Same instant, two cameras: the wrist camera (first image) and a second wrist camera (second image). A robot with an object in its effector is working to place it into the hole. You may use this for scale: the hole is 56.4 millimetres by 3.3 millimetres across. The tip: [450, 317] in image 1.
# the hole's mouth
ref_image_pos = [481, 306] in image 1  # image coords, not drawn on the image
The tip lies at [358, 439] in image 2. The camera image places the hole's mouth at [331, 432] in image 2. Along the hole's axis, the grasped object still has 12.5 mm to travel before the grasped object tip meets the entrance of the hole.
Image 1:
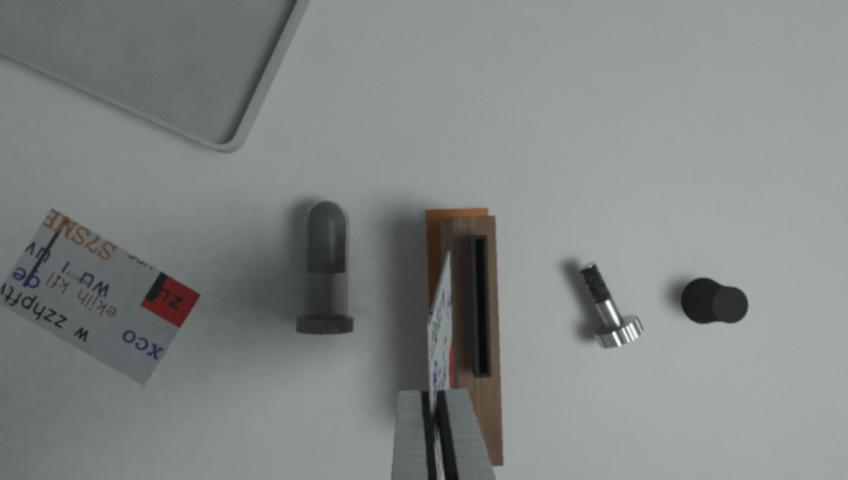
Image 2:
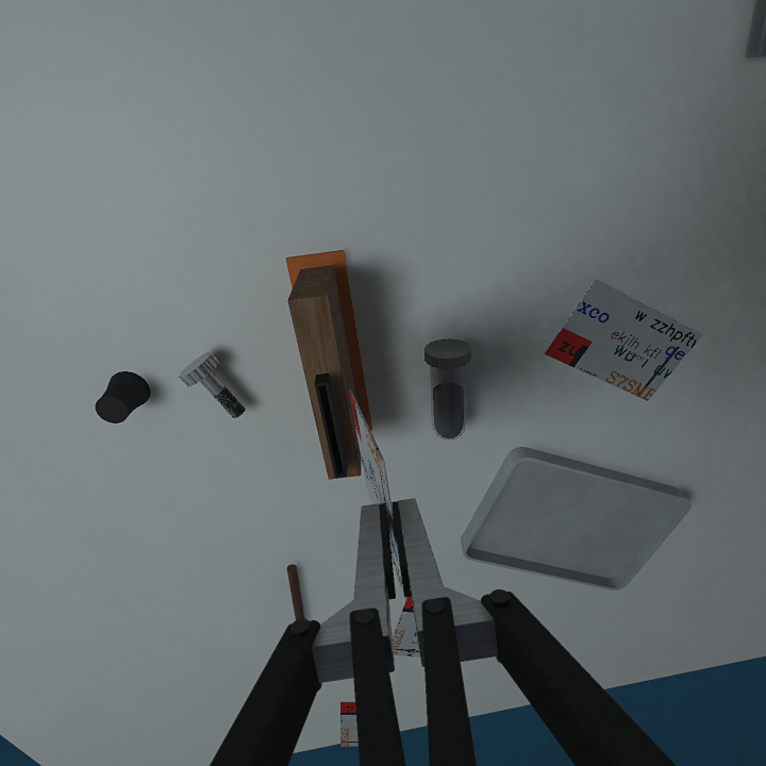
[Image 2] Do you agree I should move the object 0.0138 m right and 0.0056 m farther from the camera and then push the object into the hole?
Not yet. That move goes the wrong way. Swing the object's back end 7.5 degrees left and 14.1 degrees farther from the camera, pivoting on its tip. Shift the object 0.0138 m left and 0.0056 m farther from the camera. Then guide it straight in.
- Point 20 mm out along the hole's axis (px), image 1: [490, 310]
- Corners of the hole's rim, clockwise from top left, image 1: [475, 239], [483, 239], [487, 373], [479, 373]
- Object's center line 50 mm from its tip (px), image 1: [441, 367]
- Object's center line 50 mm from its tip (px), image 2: [376, 484]
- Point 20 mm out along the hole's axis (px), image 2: [329, 456]
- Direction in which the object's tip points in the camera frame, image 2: [-0.19, -0.25, 0.95]
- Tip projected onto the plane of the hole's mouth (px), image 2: [358, 425]
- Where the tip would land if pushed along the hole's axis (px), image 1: [447, 313]
